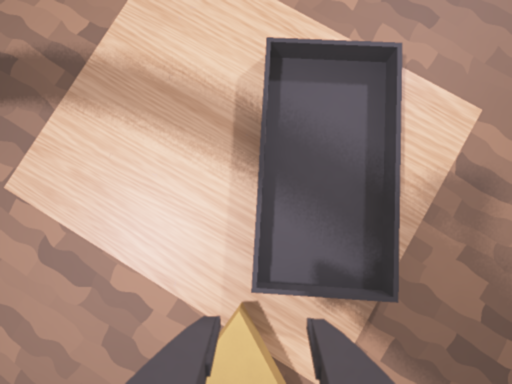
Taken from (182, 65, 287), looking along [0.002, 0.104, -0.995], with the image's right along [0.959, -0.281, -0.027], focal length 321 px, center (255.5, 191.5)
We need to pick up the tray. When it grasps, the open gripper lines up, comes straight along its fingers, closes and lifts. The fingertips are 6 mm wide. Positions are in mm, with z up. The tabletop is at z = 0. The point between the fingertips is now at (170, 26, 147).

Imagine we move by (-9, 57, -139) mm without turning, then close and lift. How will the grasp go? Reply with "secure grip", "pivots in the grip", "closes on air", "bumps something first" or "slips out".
bumps something first

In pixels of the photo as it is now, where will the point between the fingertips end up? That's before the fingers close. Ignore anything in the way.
(235, 211)

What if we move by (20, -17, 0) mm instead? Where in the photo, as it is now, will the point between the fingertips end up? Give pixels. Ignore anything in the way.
(322, 349)

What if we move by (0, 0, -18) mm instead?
(263, 309)

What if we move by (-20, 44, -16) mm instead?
(197, 233)

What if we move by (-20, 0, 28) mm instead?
(205, 363)

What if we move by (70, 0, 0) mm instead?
(423, 274)

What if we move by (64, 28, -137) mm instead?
(327, 219)

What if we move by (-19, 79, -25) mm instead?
(185, 167)
